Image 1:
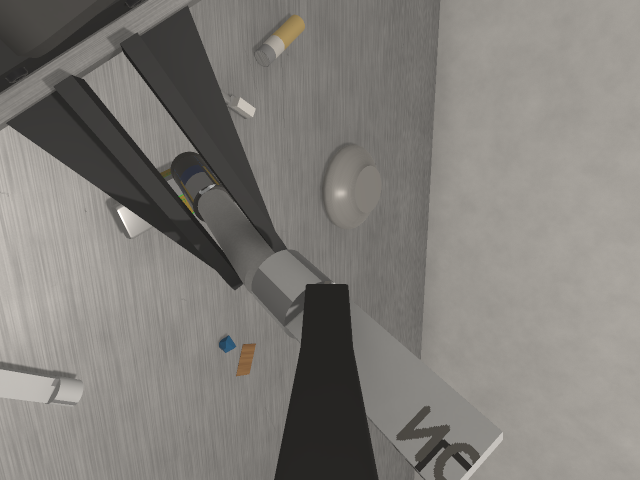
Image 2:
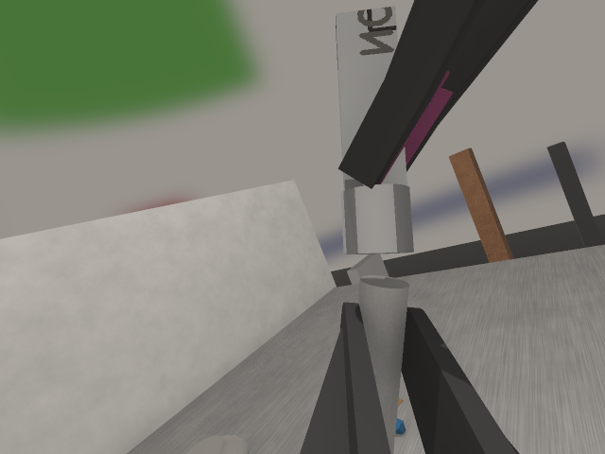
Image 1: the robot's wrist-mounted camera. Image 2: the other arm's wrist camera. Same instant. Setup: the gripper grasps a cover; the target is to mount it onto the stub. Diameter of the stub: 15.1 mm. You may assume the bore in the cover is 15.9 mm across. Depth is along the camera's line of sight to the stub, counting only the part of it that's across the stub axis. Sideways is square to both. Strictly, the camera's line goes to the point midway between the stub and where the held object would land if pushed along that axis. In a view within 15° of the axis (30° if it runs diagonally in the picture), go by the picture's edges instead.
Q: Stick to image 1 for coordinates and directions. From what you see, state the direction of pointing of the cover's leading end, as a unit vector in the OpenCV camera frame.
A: [-0.60, -0.47, 0.65]
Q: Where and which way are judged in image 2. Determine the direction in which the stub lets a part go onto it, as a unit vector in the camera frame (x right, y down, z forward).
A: [-0.06, 1.00, 0.08]
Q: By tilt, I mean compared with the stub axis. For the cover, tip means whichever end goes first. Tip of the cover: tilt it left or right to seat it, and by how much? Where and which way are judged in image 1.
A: Right by 7°
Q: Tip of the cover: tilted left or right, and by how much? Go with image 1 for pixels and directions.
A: Left by 7°
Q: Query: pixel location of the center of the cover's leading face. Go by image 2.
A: [377, 253]
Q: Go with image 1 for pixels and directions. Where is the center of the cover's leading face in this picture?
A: [278, 276]
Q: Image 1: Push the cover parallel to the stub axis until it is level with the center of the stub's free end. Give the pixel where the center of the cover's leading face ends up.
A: [267, 261]
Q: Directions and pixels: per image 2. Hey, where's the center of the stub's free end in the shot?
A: [384, 281]
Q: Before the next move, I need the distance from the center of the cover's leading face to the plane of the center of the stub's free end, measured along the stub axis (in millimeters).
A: 9.7
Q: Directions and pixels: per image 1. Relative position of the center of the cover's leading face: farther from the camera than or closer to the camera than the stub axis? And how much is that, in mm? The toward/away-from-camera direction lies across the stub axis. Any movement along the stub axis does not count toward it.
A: 4.9 mm closer
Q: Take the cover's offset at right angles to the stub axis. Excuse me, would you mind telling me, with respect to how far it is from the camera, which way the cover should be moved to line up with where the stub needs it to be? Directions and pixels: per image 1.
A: Farther from the camera
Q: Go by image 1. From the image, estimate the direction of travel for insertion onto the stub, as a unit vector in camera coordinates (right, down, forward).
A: [-0.46, -0.45, 0.77]
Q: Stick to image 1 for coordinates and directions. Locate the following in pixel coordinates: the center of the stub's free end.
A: [266, 277]
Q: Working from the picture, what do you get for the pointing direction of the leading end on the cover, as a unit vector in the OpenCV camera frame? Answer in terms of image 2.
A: [0.04, 1.00, -0.08]
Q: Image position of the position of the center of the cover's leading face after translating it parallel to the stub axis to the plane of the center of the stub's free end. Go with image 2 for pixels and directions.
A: [375, 284]
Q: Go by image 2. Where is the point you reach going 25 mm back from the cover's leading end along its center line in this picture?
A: [373, 171]
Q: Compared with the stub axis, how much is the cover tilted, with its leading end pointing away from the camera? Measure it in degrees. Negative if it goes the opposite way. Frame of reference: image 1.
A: -8
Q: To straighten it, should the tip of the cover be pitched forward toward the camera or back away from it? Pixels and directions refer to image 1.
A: The tip should be pitched back away from the camera.
